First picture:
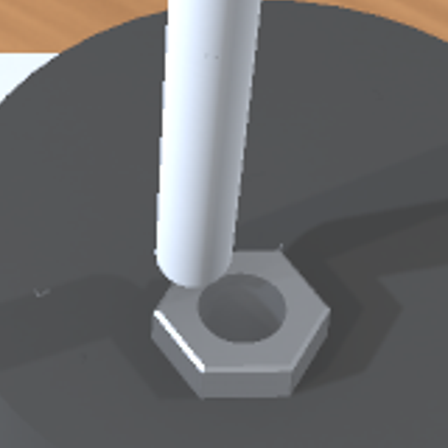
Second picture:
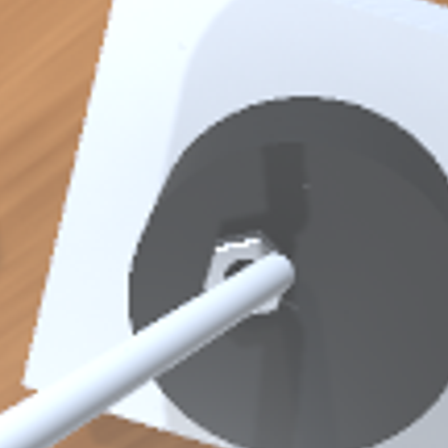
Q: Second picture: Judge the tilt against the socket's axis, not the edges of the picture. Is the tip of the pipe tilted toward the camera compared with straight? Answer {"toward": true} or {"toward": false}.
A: {"toward": false}

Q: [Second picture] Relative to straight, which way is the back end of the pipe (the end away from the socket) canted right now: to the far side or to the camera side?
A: Camera side

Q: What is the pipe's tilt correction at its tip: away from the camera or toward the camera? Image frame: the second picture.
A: The tip needs 4° toward the camera.

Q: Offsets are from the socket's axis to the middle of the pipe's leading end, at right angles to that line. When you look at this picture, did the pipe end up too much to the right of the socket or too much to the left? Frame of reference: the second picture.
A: right

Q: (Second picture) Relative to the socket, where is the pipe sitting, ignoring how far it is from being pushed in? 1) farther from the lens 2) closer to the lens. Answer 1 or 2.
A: 2

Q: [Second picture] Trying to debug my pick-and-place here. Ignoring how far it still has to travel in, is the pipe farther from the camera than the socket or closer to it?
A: Closer

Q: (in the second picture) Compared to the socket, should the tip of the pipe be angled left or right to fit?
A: Left.

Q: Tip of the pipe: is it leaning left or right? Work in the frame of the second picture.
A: Right.
